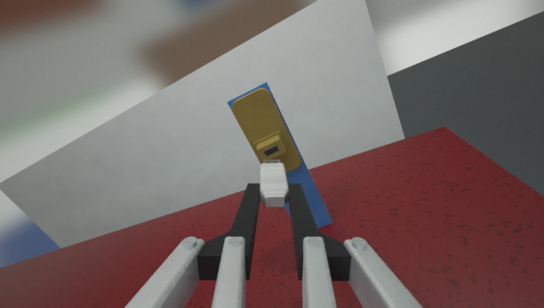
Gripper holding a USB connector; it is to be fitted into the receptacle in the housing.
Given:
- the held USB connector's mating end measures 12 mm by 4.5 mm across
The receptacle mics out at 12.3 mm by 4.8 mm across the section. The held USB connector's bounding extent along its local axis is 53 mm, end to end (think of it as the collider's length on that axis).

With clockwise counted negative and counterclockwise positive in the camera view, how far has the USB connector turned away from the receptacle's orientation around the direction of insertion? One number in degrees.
-26°
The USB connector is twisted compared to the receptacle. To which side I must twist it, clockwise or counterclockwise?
Counterclockwise
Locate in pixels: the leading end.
(271, 162)
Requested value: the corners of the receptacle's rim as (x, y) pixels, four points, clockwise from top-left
(263, 151), (276, 145), (279, 150), (266, 156)
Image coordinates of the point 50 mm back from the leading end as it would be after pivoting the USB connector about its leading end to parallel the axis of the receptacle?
(274, 198)
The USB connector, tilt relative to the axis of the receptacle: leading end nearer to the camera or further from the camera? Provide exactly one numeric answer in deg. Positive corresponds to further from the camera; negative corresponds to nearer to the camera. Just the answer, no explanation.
0
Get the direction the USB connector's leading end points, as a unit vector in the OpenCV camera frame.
[-0.04, -0.34, 0.94]
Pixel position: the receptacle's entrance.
(271, 151)
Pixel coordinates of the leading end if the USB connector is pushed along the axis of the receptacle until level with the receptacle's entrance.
(270, 149)
